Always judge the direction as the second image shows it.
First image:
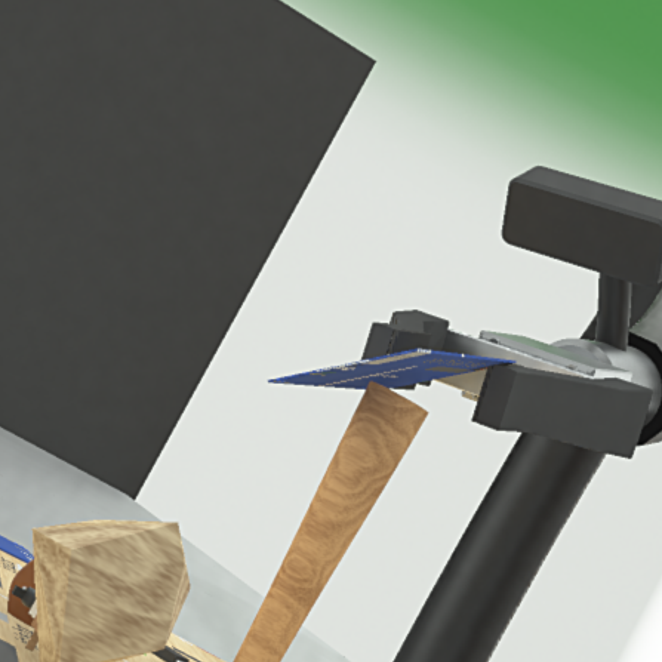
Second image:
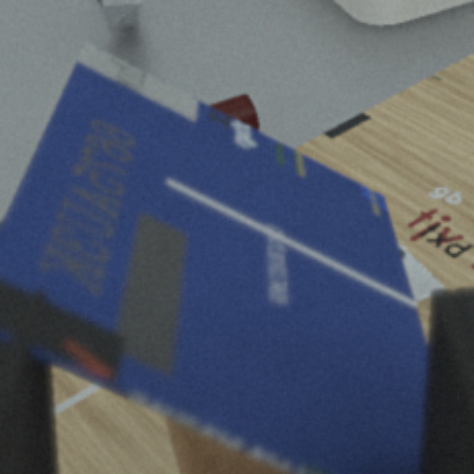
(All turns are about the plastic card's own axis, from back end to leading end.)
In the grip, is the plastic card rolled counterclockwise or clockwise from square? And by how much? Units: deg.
Clockwise, 29°
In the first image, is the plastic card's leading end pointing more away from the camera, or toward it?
Toward
